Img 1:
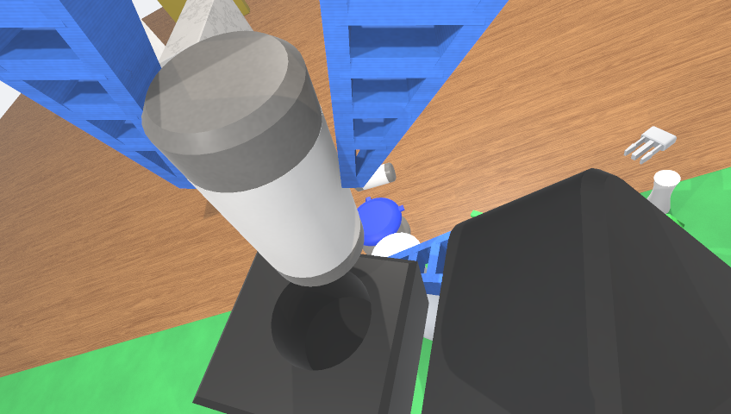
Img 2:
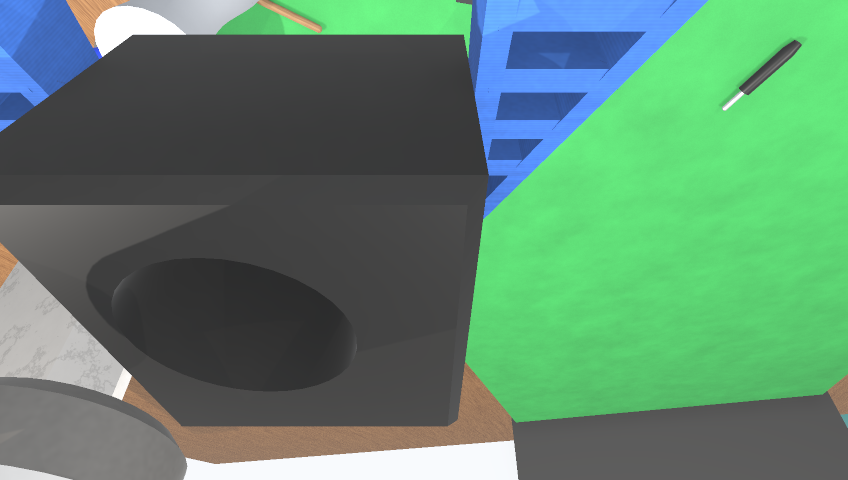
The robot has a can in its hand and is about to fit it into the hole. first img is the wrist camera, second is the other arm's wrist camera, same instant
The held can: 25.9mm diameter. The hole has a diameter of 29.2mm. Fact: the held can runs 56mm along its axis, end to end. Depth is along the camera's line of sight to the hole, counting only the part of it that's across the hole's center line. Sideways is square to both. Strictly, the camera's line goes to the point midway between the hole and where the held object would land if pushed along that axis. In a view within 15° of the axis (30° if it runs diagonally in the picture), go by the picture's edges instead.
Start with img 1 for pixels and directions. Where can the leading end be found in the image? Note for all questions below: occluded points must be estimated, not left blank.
(319, 243)
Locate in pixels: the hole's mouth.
(320, 314)
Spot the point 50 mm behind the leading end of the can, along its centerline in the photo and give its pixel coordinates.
(233, 105)
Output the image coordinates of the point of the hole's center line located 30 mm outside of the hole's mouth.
(272, 270)
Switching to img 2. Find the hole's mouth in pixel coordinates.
(241, 337)
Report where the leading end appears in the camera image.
(69, 432)
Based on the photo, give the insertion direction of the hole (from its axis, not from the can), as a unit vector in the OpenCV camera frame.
[0.00, -0.71, 0.70]
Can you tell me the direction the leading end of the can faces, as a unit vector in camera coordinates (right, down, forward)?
[-0.02, -0.65, 0.76]
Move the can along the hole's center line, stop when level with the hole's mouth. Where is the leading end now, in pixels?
(120, 343)
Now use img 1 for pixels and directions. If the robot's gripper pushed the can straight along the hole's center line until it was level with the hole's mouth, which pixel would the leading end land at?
(331, 261)
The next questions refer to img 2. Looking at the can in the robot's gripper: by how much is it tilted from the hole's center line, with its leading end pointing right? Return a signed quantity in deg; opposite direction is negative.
1.6
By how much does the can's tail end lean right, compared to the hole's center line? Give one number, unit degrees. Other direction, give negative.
-1.6
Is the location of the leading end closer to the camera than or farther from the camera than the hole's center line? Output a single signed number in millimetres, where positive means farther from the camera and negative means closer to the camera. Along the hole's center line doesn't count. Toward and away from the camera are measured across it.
10.1
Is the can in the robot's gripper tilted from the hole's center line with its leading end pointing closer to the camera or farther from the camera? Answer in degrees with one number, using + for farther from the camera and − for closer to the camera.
4.3
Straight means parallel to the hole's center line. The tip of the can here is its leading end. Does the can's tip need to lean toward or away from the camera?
It needs to lean toward the camera.
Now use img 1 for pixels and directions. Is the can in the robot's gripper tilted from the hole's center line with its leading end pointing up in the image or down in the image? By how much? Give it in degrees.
Up, 2.1 degrees
